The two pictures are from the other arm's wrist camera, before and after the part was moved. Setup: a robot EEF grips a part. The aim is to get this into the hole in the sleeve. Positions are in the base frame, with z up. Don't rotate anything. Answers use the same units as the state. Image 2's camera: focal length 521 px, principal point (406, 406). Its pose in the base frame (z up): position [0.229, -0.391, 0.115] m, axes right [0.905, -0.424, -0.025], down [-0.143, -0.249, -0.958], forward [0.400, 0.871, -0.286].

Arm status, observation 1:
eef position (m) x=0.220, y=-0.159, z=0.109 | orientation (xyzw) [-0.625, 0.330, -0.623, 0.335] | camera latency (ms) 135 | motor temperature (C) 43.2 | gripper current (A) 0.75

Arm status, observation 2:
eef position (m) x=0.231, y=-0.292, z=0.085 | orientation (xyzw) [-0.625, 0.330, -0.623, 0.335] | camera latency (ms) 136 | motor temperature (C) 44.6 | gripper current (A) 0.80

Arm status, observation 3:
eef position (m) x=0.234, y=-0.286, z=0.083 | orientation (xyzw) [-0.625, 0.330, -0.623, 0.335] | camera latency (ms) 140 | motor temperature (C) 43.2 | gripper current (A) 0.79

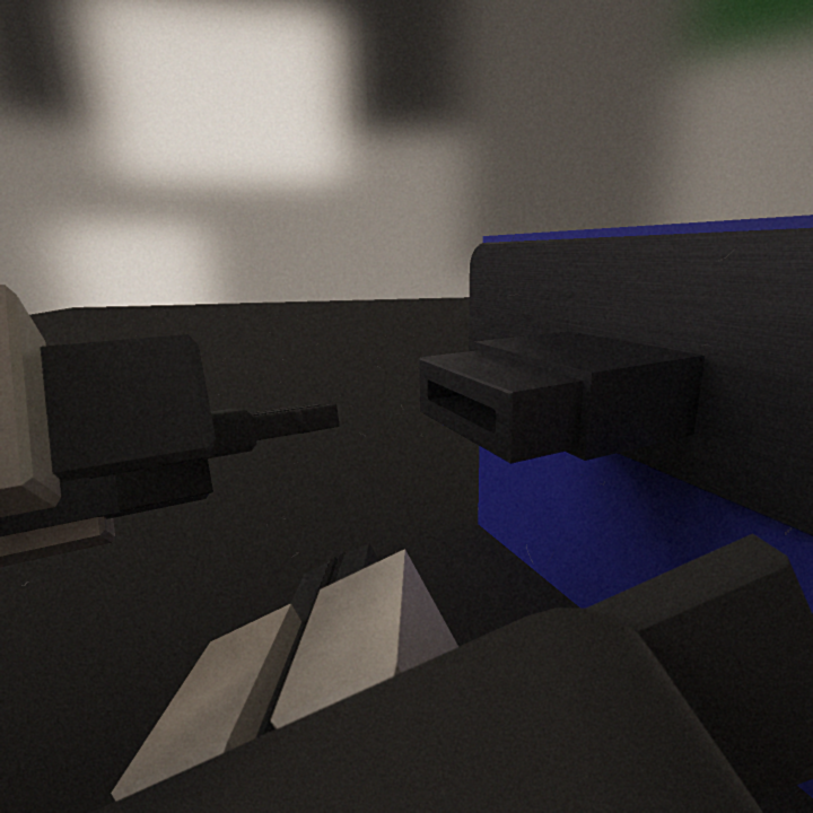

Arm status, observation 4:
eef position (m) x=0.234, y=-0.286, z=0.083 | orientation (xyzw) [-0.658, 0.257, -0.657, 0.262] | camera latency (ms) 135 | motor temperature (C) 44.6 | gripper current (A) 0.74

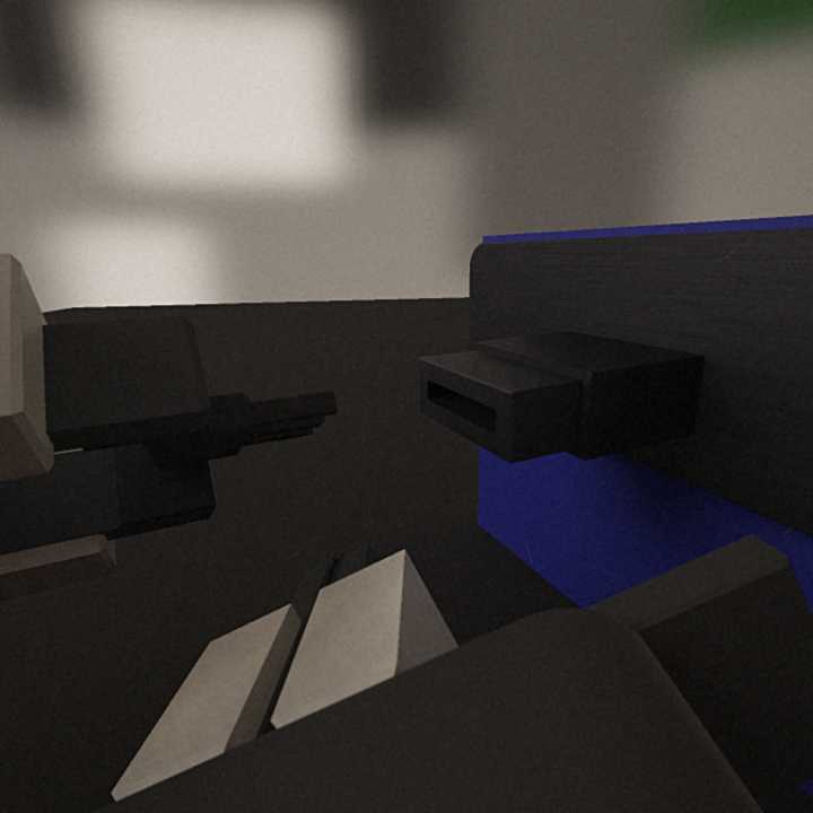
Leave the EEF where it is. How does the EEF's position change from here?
x=0.000, y=0.000, z=0.000
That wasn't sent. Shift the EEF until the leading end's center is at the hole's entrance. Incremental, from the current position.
x=0.028, y=-0.011, z=0.001
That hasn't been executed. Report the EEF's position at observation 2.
x=0.231, y=-0.292, z=0.085
